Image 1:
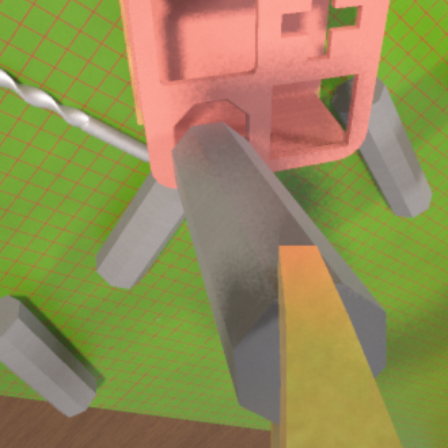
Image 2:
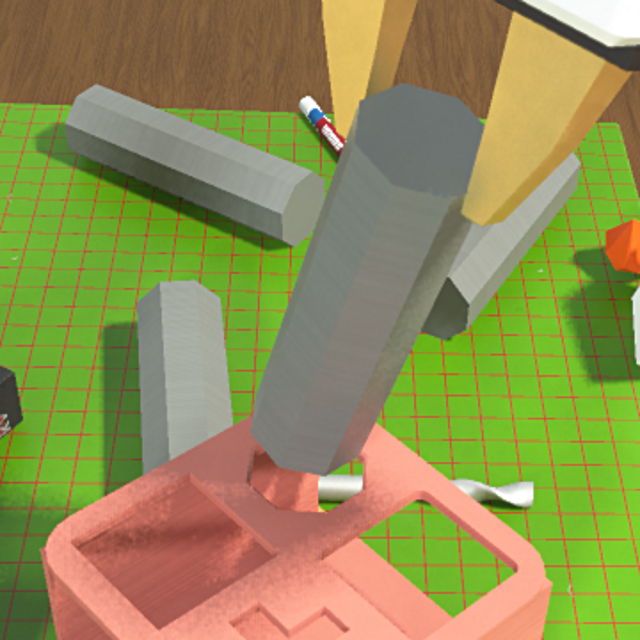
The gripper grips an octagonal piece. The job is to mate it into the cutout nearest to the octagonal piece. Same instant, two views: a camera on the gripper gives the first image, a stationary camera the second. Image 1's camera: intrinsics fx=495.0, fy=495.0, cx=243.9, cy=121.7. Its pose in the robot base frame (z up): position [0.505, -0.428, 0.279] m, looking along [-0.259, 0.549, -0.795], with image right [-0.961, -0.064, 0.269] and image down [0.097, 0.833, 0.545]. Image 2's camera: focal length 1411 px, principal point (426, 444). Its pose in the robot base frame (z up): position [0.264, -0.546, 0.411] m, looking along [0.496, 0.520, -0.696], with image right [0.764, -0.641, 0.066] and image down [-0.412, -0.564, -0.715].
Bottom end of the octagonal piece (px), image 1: (210, 159)
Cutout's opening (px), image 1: (212, 134)
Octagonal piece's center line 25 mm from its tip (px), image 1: (221, 179)
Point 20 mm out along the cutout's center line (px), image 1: (221, 159)
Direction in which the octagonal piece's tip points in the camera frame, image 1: [-0.24, -0.26, 0.93]
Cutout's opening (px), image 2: (307, 468)
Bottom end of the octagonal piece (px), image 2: (307, 425)
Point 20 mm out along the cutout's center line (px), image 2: (307, 423)
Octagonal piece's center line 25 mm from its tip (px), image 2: (325, 381)
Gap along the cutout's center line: 13.3 mm
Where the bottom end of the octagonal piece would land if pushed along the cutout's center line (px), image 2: (307, 455)
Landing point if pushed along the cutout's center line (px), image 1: (204, 143)
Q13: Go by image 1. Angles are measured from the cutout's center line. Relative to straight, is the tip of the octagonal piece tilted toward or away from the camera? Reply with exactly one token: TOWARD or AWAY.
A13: AWAY
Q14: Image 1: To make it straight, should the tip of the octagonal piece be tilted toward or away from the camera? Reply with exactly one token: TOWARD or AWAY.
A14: TOWARD
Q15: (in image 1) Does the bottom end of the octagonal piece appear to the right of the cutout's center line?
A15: No
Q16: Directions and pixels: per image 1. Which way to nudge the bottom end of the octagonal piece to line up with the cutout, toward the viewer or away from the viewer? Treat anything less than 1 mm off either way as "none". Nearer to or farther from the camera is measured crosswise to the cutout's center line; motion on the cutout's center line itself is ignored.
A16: Toward
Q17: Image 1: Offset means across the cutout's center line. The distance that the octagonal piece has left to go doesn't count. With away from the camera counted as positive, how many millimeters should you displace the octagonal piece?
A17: -3.6 mm
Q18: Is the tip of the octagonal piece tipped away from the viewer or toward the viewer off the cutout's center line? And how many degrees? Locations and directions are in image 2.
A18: 13° away
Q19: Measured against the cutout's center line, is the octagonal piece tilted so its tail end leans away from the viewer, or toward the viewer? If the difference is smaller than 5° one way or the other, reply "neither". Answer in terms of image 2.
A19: Toward
